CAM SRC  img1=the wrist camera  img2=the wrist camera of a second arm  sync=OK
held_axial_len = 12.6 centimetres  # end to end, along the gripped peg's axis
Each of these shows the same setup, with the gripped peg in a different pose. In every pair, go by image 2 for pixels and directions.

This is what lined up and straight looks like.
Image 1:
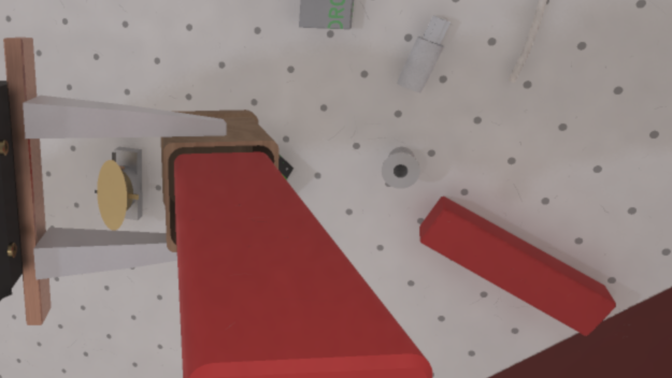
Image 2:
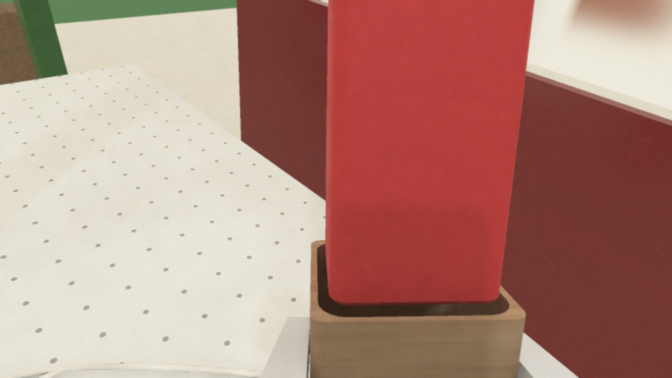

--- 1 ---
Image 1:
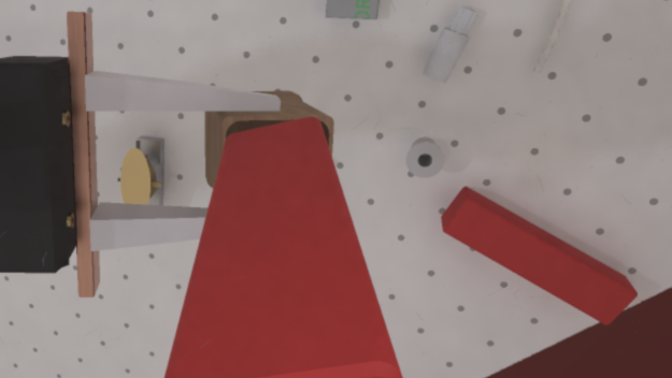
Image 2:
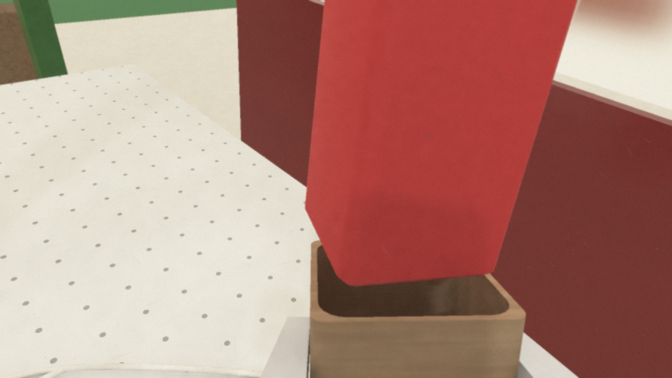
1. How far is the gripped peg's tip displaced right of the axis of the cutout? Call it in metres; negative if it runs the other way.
-0.0023
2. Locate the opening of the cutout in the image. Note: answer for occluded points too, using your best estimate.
[400, 272]
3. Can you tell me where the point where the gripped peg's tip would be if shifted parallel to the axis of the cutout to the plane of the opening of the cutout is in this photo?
[389, 272]

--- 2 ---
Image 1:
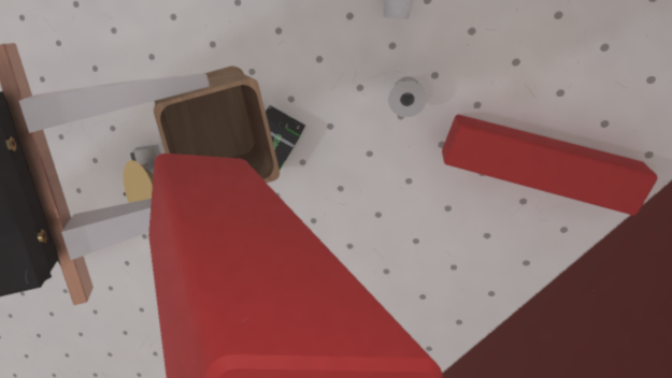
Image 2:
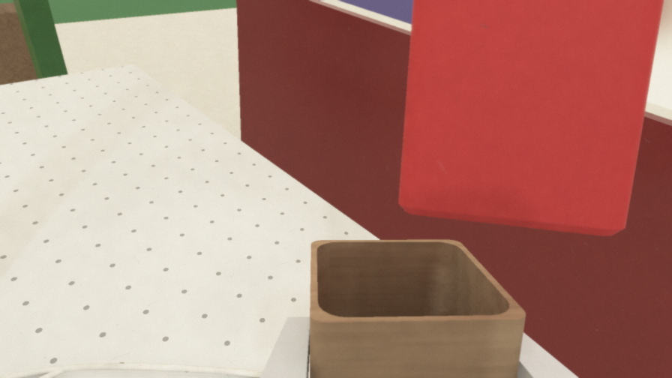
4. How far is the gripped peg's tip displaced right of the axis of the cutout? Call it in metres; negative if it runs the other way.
0.0165
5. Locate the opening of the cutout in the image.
[400, 272]
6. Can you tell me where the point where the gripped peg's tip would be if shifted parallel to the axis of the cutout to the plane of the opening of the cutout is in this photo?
[486, 299]
